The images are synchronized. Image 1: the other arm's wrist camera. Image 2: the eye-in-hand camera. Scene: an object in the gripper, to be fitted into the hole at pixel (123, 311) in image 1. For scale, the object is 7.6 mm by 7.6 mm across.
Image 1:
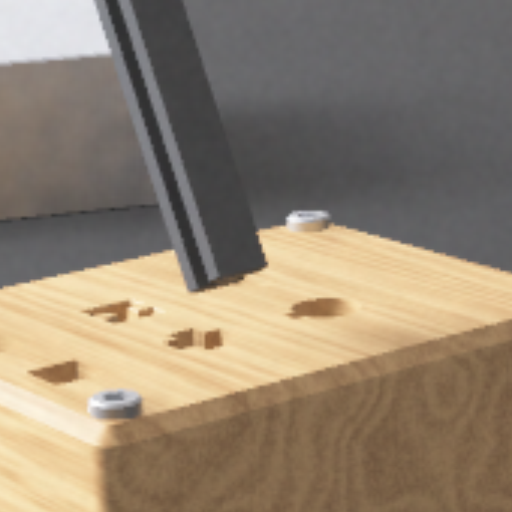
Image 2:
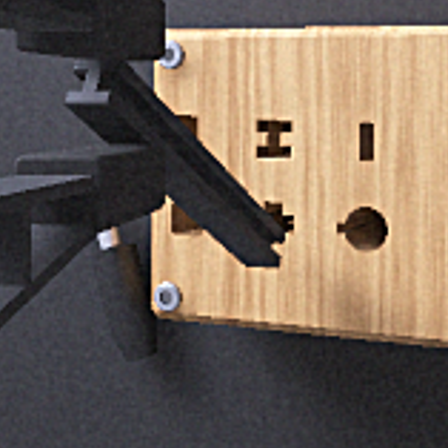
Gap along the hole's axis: 8.0 mm
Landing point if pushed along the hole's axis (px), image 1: [231, 343]
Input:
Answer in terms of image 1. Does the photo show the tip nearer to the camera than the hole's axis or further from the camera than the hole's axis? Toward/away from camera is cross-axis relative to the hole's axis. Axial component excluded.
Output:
Nearer
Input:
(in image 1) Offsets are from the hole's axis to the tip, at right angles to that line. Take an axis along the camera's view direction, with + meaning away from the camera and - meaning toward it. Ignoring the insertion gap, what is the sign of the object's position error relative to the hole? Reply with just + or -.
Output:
-
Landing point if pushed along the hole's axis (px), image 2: [280, 245]
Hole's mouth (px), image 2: [274, 139]
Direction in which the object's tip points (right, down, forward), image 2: [0.35, 0.45, 0.82]
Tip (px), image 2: [266, 250]
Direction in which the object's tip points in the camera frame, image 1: [0.31, 0.95, -0.03]
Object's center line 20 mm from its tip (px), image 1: [179, 129]
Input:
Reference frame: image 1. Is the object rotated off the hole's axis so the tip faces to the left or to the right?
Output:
Right
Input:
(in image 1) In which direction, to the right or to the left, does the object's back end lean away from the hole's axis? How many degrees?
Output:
Left, 15°
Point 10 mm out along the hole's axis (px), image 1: [118, 237]
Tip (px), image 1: [228, 281]
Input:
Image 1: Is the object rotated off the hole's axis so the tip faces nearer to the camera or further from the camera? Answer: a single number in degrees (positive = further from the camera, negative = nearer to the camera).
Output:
-22
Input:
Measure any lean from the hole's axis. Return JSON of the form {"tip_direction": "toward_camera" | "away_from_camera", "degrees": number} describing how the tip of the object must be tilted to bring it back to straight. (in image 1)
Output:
{"tip_direction": "away_from_camera", "degrees": 22}
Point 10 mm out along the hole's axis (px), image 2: [255, 141]
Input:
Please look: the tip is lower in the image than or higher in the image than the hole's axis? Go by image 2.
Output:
Lower
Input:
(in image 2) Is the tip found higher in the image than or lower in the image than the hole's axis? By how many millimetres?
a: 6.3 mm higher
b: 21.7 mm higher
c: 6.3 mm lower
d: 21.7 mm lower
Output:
d
